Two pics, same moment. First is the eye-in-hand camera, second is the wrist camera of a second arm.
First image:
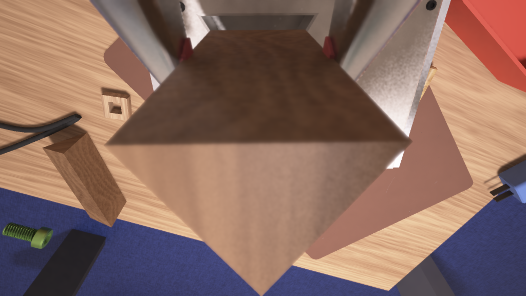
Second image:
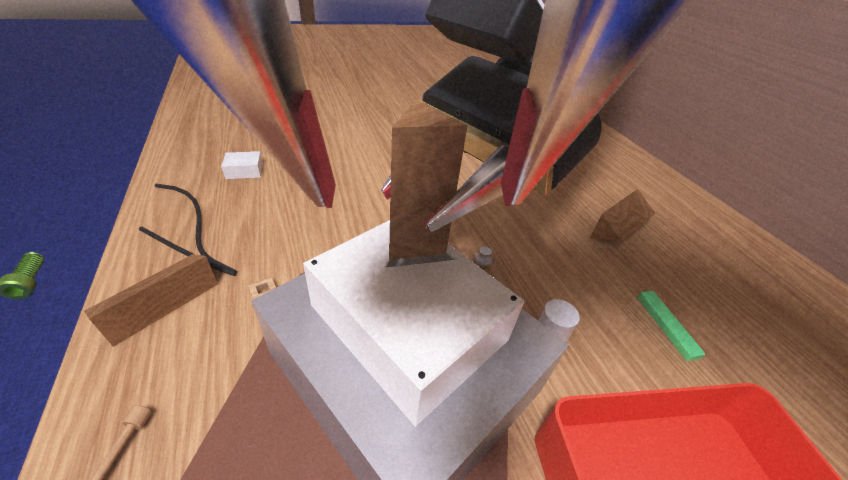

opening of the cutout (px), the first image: (258, 50)
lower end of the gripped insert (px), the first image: (258, 57)
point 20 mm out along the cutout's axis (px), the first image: (258, 61)
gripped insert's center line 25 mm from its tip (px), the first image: (258, 74)
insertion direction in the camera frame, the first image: [-0.02, -0.52, 0.85]
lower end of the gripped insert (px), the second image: (414, 245)
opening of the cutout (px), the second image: (416, 248)
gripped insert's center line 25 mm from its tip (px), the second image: (416, 217)
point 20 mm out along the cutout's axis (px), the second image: (418, 227)
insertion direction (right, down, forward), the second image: [-0.08, 0.74, 0.67]
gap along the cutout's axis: 4.6 mm
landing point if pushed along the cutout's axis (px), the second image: (414, 250)
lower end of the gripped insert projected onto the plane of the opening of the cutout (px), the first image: (258, 55)
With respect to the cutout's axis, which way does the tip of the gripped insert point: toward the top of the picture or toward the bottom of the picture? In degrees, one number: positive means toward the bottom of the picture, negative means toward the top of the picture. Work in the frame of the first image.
0.0
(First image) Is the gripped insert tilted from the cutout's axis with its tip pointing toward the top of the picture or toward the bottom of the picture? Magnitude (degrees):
0.0°
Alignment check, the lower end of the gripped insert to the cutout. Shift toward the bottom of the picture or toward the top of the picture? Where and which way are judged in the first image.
up
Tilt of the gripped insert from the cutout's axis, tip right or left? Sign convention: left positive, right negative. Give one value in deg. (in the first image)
0.0
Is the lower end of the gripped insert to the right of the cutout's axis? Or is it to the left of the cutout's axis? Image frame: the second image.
left
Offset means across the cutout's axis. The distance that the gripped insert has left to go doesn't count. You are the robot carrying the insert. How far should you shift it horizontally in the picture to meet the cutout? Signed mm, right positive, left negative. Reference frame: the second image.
+1.7 mm
